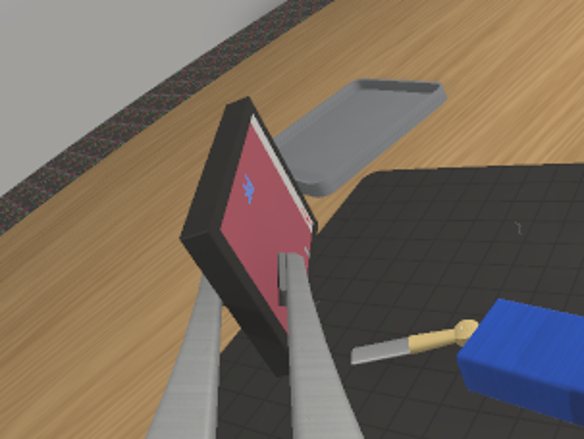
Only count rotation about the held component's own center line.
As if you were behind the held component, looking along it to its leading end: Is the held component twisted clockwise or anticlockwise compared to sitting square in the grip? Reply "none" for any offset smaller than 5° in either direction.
anticlockwise
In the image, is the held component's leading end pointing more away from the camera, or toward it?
away
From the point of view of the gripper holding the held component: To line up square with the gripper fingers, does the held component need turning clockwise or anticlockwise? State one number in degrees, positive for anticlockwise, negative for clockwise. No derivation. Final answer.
-27
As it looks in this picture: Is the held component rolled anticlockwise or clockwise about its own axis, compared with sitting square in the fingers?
anticlockwise
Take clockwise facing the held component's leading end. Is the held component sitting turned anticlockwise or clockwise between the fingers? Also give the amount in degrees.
clockwise, 27°
